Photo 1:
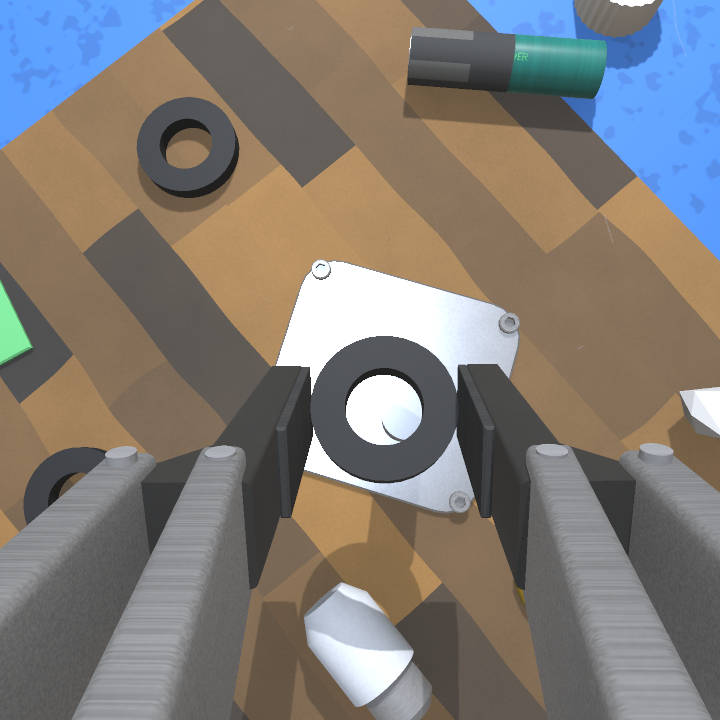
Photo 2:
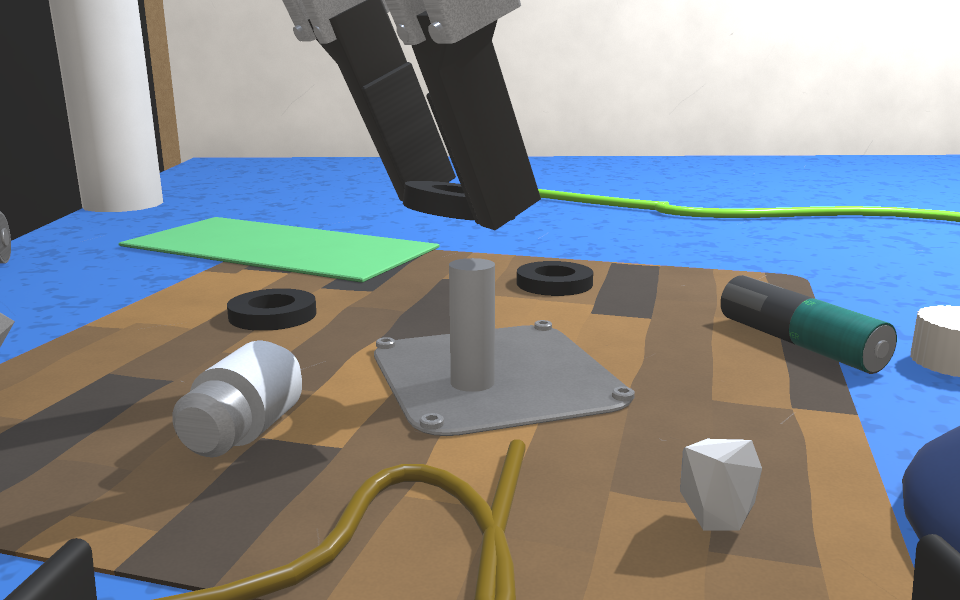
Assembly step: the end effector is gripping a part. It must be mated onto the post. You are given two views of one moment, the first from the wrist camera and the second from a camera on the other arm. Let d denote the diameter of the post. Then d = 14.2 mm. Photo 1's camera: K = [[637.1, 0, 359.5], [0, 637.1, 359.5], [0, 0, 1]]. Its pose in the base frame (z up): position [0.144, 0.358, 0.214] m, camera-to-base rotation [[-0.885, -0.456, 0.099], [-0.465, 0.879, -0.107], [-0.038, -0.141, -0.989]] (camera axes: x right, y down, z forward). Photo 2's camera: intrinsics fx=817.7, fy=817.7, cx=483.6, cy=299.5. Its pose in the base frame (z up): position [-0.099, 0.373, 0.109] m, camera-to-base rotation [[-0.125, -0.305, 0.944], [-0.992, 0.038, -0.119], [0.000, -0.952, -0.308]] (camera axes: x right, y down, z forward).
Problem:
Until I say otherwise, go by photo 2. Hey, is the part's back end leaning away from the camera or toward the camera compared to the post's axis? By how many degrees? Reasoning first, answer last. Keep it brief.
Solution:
If it were straight, the part would be seen about 78° from end-on
It's seen about 82° from end-on
Its back end leans 82 - 78 = 4° away from the camera, so its bottom points toward the camera
So: Away, 4 degrees
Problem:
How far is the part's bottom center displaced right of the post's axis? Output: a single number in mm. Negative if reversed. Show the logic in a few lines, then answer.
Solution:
Bottom at [459, 211], post at [472, 264]
Gap along the axis ≈ 15.6 mm
Pushed straight on, it lands at [459, 260]
Its miss has a component of 12.4 px left
Scale that way ≈ 3.21 px/mm
Offset = 12.4 / 3.21 = 3.9 mm
So: -3.9
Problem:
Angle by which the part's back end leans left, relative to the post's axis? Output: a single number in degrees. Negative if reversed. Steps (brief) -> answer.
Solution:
Bottom at [459, 211]
10 mm back along its center line: [463, 178]
If it were straight, that would be at [458, 178]
The difference has a component of 4.2 px right
At about 3.28 px/mm, that's 4.2 / 3.28 = 1.3 mm
Its back end leans asin(1.3 / 10) = 7° that way, so its bottom points left
So: -7
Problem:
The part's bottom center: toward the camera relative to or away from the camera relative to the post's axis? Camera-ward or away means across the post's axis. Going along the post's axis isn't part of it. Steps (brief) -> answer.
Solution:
Bottom at [459, 211], post at [472, 264]
Gap along the axis ≈ 15.6 mm
Pushed straight on, it lands at [459, 260]
Its miss has a component of 4.2 px away from the camera
Scale that way ≈ 0.85 px/mm
Offset = 4.2 / 0.85 = 4.9 mm
So: Away
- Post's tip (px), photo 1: [407, 413]
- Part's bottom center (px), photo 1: [383, 411]
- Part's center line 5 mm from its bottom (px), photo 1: [384, 407]
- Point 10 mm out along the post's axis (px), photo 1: [408, 411]
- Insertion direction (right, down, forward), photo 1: [0.04, 0.14, 0.99]
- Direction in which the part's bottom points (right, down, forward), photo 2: [-0.13, 0.96, 0.24]
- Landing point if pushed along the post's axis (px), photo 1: [384, 415]
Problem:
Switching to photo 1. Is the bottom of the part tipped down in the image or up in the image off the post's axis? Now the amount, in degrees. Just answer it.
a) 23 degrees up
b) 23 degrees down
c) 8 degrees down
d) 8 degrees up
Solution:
c
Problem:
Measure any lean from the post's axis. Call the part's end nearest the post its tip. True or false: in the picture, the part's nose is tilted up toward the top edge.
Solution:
False
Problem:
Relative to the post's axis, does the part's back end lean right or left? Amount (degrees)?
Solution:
Right, 1 degree
